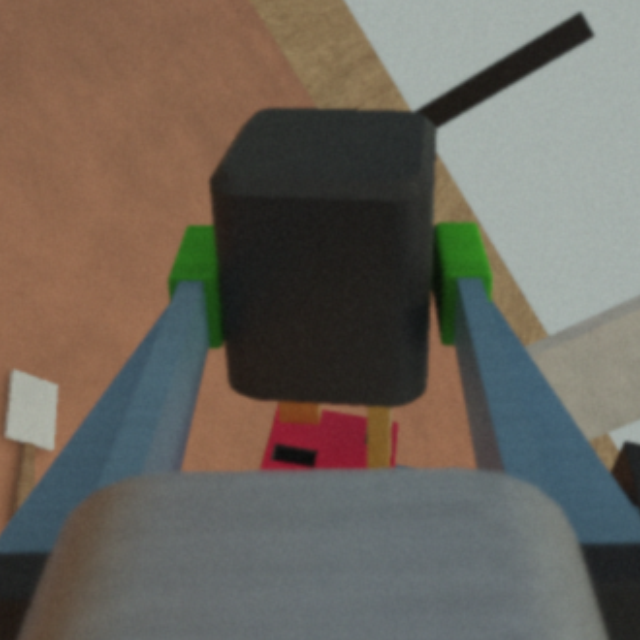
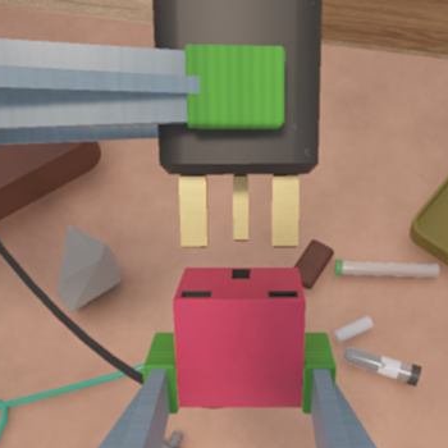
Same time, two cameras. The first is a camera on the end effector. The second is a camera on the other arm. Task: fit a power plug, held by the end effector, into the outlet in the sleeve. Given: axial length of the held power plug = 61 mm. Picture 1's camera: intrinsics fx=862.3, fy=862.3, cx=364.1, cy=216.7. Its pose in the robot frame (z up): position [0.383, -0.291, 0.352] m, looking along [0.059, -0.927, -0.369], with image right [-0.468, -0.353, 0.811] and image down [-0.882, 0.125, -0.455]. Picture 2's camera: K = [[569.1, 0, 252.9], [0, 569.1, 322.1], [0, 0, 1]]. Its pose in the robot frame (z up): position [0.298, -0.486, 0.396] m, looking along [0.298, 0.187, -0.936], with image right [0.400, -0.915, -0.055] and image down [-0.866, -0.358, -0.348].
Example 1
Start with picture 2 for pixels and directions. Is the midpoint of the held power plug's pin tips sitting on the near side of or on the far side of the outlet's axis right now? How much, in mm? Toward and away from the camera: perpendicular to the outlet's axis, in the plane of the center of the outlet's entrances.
near side, 0.2 mm

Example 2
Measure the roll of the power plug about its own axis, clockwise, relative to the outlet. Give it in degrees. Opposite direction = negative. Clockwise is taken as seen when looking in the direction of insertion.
0

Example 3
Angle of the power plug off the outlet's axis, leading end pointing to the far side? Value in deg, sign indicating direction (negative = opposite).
-8

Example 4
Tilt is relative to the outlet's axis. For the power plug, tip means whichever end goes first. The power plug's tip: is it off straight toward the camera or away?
Toward, by 8°.

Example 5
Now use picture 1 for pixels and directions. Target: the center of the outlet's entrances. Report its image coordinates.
(329, 461)

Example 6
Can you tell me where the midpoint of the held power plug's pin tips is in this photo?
(337, 420)

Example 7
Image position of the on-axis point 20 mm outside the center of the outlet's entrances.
(341, 385)

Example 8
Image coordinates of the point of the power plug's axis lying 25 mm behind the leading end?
(334, 317)

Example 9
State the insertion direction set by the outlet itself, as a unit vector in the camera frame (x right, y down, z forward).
[-0.14, 0.88, 0.45]

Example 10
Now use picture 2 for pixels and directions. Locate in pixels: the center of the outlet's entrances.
(240, 282)

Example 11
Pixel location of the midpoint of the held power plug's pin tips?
(240, 242)

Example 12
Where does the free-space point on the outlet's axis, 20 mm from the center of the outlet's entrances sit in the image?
(239, 207)

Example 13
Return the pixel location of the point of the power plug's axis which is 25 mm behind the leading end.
(239, 142)

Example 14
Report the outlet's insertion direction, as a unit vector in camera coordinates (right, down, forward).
[0.00, 0.92, 0.38]

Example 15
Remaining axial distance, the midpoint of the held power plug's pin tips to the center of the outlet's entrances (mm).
10.9 mm

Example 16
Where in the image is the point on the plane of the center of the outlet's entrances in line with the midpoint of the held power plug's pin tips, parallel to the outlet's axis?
(241, 282)

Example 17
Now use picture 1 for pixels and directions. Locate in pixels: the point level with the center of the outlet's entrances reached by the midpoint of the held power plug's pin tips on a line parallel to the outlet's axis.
(330, 461)

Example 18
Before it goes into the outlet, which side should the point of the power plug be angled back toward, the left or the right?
It should be angled back toward the left.

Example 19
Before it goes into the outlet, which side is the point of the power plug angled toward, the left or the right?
It's angled toward the right.

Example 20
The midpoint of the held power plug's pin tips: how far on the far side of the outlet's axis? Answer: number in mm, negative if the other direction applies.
0.2
